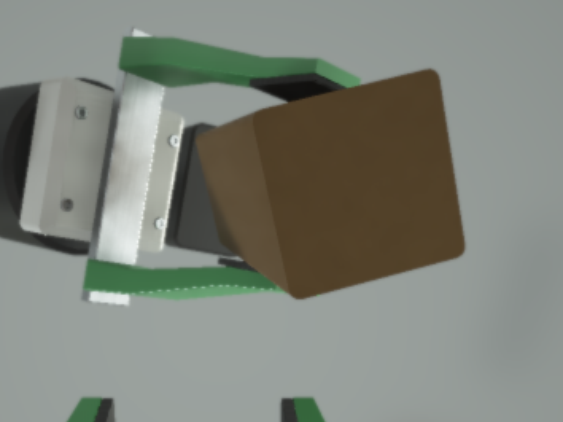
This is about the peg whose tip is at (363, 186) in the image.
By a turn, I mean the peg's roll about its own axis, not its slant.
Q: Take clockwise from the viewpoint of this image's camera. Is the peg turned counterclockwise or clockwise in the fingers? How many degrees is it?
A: counterclockwise, 24 degrees
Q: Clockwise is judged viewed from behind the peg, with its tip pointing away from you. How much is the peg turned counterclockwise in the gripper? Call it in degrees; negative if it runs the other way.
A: -24
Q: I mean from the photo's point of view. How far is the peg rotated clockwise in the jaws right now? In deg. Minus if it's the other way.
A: -24
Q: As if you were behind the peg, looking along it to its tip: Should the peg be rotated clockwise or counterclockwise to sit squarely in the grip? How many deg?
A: counterclockwise, 24 degrees
